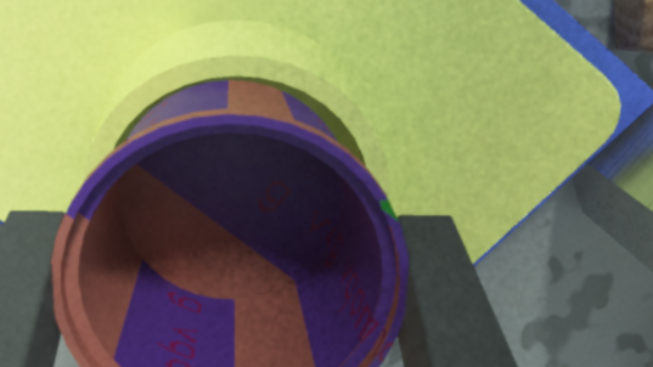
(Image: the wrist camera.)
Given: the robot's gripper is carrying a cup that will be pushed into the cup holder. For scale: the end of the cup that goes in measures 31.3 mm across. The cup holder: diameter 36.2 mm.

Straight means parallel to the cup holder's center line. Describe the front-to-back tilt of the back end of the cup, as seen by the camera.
Leaning toward the camera
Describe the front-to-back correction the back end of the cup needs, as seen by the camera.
Leaning away from the camera
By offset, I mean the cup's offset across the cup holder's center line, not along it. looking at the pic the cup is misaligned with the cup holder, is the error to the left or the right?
to the left
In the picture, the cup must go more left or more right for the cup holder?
More right
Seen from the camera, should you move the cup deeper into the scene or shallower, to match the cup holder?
Deeper
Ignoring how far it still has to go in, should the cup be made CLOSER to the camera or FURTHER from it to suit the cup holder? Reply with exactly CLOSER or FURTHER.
FURTHER
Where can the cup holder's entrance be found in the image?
(237, 198)
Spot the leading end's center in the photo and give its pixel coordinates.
(231, 195)
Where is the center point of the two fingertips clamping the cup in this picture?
(231, 249)
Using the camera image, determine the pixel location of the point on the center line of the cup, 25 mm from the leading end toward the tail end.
(231, 279)
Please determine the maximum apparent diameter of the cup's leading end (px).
237 px
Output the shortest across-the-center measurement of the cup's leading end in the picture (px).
221 px
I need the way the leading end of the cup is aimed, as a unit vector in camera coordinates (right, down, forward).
[-0.03, -0.29, 0.96]
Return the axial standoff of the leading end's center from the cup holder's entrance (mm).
3 mm
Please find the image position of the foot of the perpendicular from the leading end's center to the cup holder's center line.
(237, 209)
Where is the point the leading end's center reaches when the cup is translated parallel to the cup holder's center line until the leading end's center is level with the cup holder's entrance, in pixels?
(231, 184)
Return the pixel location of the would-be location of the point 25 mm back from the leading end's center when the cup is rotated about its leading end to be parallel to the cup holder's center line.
(230, 312)
